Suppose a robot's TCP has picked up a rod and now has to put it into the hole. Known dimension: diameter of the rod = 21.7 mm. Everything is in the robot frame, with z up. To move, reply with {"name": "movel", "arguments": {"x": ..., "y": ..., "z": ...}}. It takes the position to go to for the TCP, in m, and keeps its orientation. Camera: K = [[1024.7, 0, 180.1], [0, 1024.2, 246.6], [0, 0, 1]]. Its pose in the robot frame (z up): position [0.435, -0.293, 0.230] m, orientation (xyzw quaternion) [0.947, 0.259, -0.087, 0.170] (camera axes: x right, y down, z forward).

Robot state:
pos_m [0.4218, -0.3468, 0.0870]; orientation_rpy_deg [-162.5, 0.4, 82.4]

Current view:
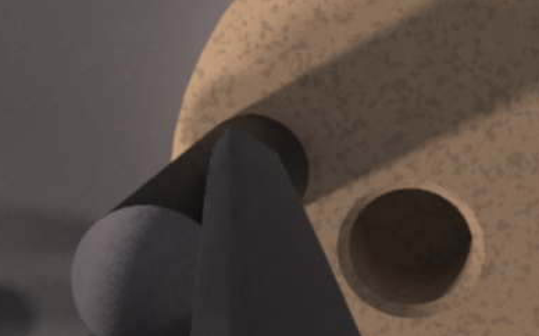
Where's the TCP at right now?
[0.4218, -0.3468, 0.0870]
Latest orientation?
[-162.5, 0.4, 82.4]
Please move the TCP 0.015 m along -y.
{"name": "movel", "arguments": {"x": 0.4218, "y": -0.3618, "z": 0.0870}}
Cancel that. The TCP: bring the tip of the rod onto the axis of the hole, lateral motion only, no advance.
{"name": "movel", "arguments": {"x": 0.4546, "y": -0.3447, "z": 0.0870}}
